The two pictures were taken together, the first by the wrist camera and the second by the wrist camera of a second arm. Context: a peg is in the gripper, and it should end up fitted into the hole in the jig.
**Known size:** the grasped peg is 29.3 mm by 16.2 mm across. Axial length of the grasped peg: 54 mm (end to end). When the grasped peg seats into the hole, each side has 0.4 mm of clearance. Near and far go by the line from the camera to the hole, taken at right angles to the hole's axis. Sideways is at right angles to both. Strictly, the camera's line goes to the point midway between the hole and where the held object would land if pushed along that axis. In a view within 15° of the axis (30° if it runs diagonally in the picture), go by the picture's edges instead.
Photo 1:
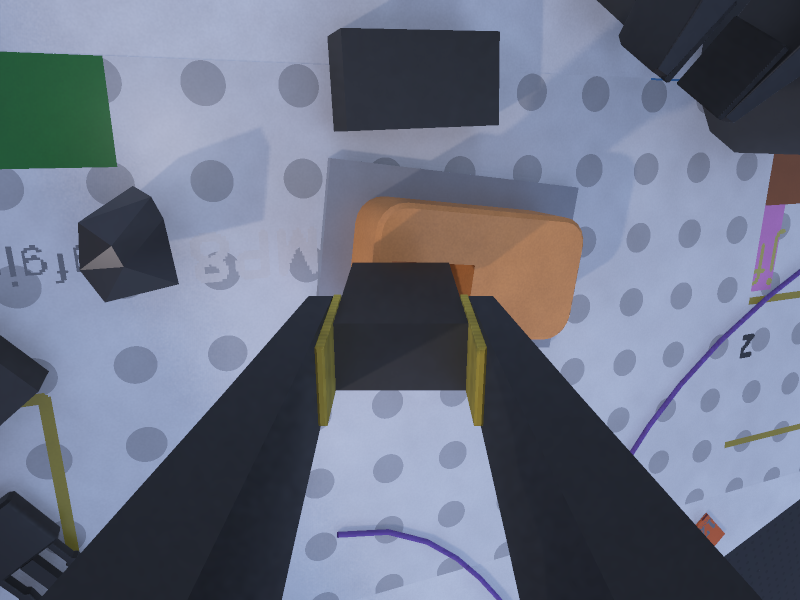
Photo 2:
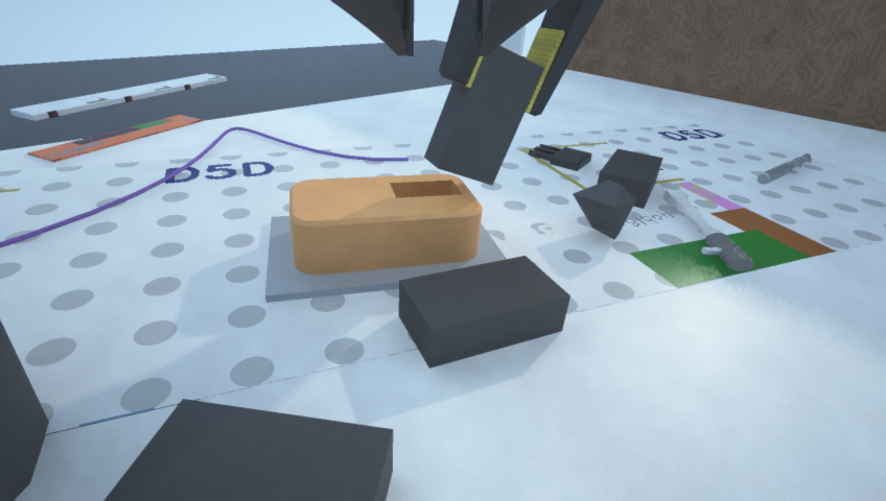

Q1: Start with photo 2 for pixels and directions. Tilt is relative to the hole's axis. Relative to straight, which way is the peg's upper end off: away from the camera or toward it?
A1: Its upper end is off away from the camera.
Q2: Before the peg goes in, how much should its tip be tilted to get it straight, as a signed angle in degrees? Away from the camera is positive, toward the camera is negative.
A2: +10.9°
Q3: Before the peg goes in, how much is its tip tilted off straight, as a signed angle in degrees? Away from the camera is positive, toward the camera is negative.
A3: -10.9°
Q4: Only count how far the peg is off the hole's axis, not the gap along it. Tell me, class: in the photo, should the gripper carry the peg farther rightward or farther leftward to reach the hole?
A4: It should carry it farther leftward.
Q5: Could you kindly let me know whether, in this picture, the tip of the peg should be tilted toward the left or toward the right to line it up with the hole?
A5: The tip should be tilted toward the right.
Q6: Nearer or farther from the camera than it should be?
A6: farther
